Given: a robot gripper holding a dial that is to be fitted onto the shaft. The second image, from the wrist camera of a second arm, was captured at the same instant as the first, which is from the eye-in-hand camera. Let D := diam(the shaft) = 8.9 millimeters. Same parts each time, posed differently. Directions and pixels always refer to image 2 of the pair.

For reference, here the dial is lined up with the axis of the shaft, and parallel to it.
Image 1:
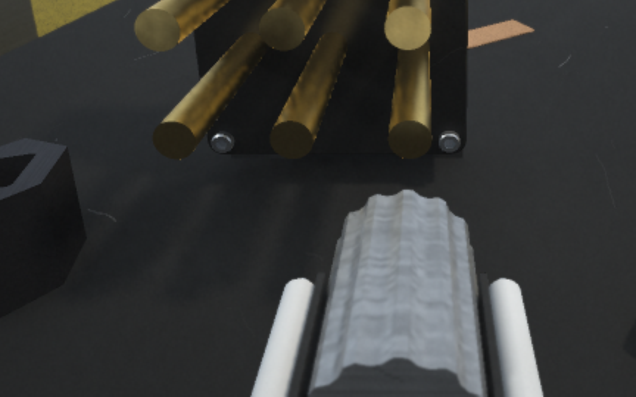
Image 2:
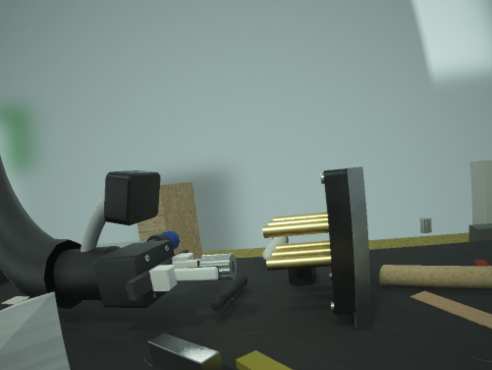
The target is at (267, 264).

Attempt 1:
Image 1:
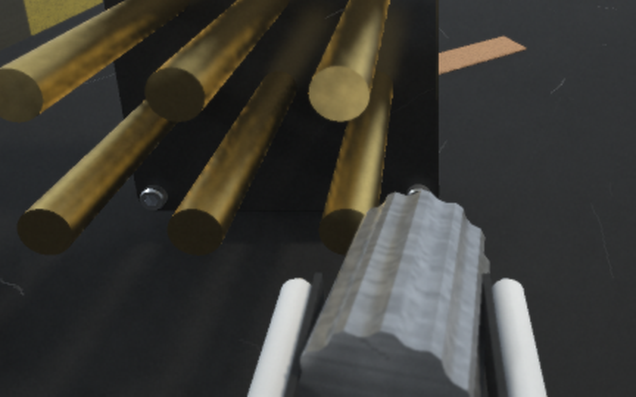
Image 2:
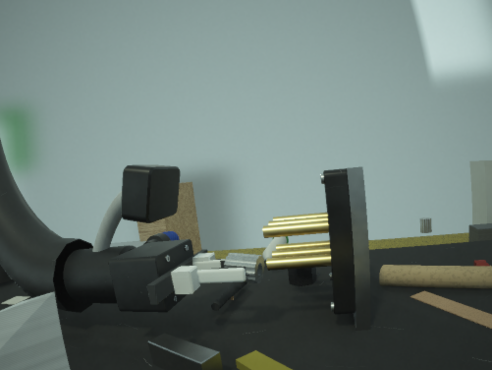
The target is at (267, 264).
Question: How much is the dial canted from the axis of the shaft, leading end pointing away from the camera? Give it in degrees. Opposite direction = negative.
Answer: -8

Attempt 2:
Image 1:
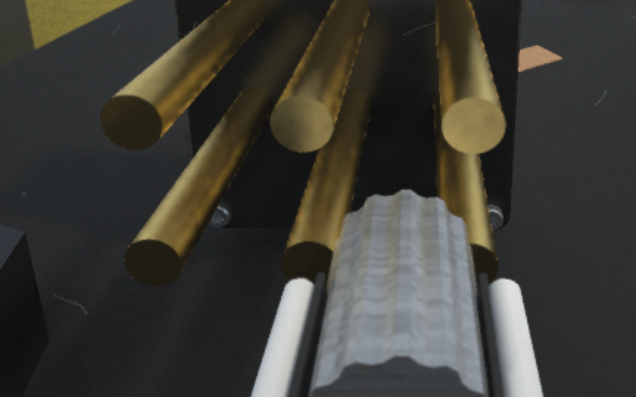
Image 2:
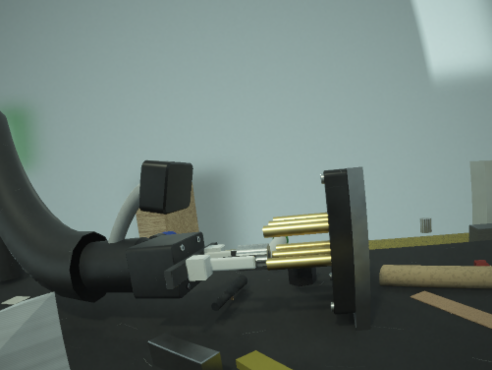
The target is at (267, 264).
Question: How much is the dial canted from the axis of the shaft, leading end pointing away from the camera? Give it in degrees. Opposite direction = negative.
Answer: 1

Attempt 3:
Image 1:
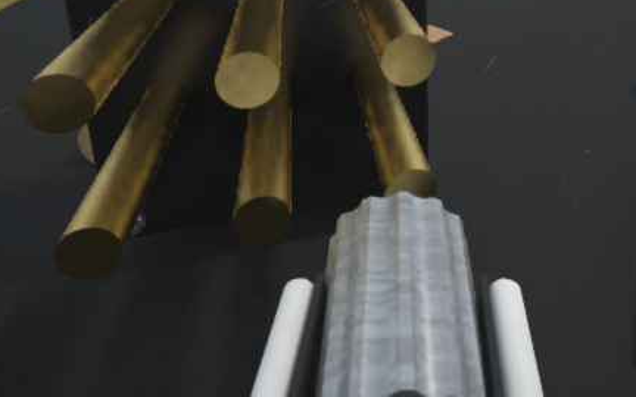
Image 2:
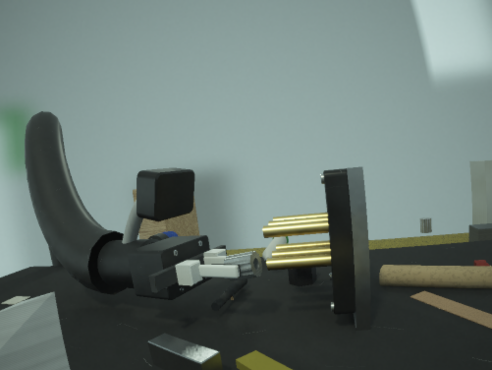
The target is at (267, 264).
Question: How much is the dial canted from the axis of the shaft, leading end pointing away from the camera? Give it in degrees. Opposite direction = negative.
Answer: -14

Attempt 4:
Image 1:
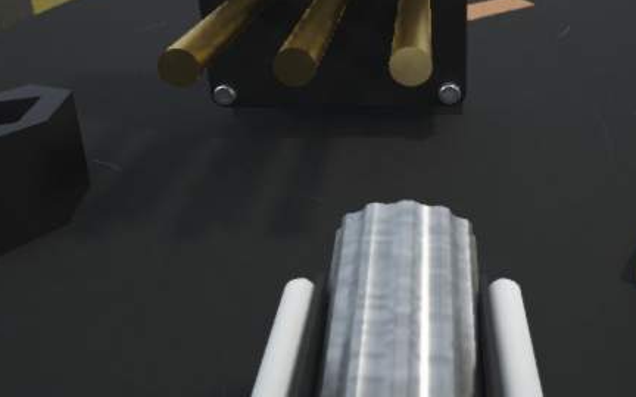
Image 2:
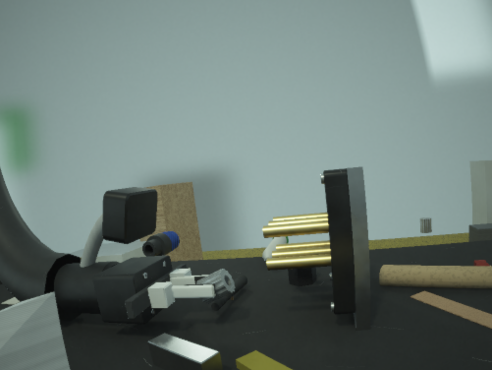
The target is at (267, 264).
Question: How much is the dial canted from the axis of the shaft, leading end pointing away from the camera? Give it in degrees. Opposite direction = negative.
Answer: -8

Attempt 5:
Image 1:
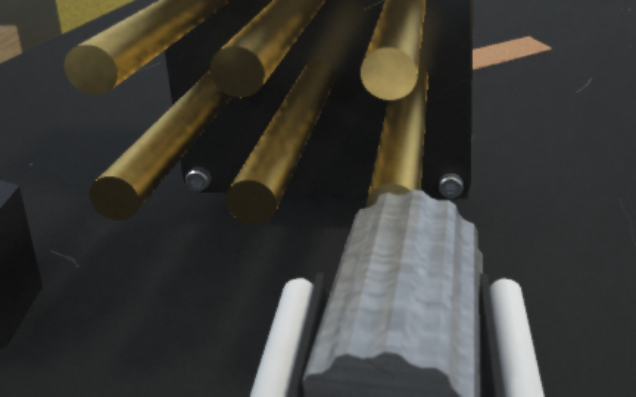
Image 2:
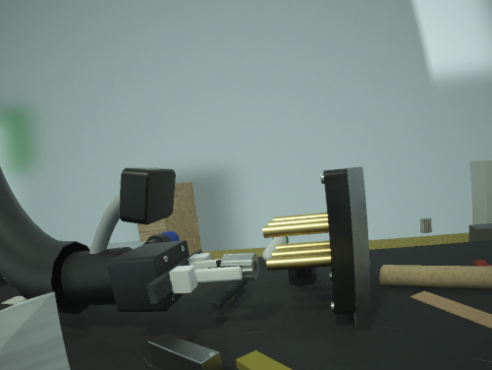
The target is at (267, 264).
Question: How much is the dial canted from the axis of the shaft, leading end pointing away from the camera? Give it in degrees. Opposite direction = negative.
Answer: -3
